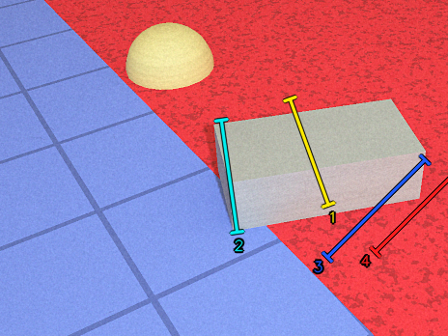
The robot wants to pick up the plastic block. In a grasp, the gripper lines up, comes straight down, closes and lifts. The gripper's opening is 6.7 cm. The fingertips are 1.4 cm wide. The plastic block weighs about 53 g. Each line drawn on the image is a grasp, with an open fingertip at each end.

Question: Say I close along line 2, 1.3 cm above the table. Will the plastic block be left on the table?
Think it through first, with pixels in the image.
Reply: Open fingertips: (221, 120) and (237, 232)
Way in: clear.
The fingers overlap it by 1.0 cm from their tips.
Width at the pads: 3.6 cm
Once gripped, the pads press on it head-on.
Weight: about 53 g
Center of mass: (316, 161), 3.3 cm horizontally from the middle of where it's gripped
The pads can hold that.
Answer: No.
